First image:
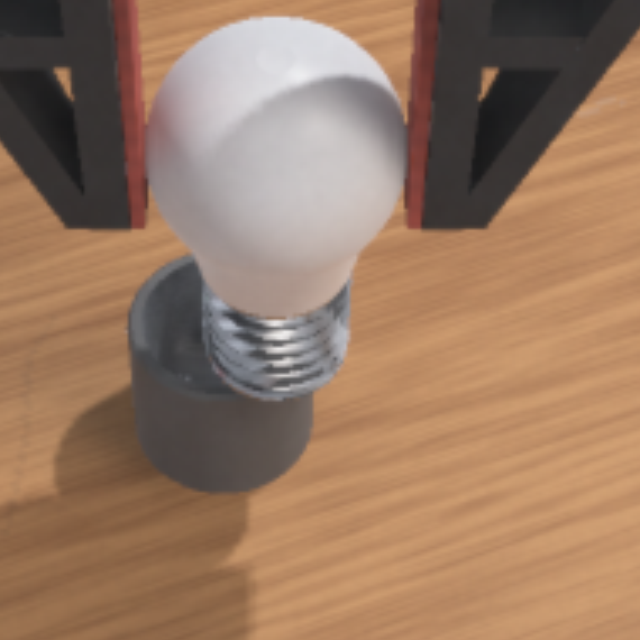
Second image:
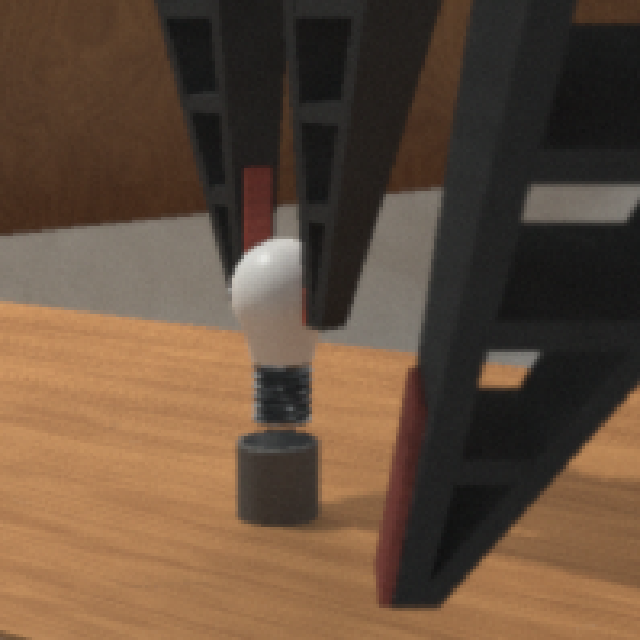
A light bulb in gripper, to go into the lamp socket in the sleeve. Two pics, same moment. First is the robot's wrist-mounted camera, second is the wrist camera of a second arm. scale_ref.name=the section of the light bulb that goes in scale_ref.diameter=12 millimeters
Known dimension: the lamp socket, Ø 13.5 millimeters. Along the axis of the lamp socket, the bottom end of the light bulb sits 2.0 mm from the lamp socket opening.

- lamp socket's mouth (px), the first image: [221, 320]
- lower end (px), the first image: [276, 345]
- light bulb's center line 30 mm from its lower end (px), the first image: [276, 99]
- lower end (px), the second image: [282, 421]
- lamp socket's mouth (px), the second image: [277, 439]
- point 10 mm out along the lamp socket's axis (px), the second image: [277, 387]
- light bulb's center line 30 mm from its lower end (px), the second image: [282, 262]
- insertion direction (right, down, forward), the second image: [0.03, 0.93, 0.37]
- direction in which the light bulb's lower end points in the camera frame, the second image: [0.03, 0.93, 0.37]
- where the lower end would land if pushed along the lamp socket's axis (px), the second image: [282, 431]
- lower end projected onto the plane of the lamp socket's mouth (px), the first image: [276, 359]
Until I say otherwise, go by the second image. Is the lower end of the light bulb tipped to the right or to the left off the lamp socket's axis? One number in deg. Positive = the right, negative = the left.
0
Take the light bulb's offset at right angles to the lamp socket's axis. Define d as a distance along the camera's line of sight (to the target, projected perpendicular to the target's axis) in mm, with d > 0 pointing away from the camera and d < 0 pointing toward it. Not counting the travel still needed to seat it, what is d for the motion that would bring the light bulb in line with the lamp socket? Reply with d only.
-6.0
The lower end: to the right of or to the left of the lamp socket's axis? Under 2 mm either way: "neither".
neither
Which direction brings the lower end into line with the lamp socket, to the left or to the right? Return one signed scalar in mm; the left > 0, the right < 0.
0.9
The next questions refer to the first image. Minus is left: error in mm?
4.5 mm
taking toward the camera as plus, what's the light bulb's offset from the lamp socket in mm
+4.1 mm
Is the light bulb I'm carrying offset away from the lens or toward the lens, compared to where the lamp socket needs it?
It's offset toward the lens.
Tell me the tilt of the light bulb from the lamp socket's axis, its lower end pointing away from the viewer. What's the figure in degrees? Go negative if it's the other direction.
0
